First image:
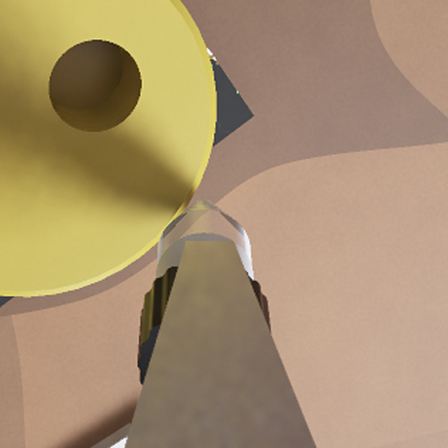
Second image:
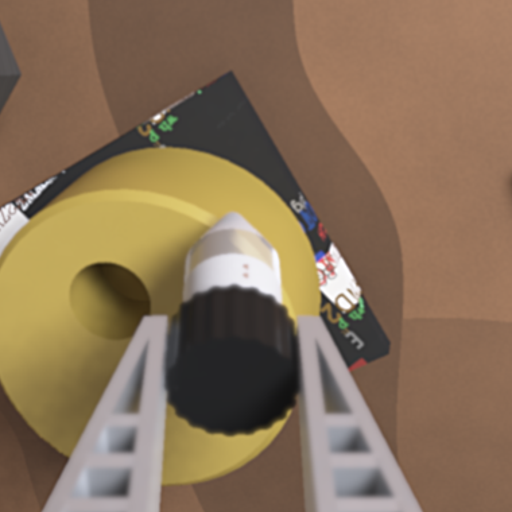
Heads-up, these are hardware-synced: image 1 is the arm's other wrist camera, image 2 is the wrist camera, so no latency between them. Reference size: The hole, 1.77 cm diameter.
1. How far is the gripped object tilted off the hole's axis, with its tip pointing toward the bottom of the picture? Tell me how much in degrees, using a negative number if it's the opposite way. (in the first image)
-12
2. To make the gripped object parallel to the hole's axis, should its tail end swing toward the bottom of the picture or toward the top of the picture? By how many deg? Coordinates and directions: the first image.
12° up
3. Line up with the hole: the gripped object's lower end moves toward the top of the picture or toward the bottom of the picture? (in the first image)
up
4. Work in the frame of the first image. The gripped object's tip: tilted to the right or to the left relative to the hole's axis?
right
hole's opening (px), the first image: (95, 86)
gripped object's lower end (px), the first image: (203, 208)
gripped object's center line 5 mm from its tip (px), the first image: (203, 221)
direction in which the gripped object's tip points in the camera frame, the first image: [-0.01, -0.28, 0.96]
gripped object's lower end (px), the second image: (232, 221)
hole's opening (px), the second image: (109, 301)
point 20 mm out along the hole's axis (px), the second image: (76, 344)
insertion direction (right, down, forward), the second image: [0.20, -0.40, 0.89]
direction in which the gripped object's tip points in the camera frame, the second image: [0.00, -0.61, 0.79]
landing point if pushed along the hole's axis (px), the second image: (233, 220)
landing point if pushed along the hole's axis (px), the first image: (202, 207)
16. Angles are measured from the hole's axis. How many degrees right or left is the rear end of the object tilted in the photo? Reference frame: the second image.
11° right.
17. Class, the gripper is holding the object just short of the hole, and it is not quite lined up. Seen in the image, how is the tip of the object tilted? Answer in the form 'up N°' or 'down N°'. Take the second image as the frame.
up 14°
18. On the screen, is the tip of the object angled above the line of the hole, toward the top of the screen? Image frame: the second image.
Yes
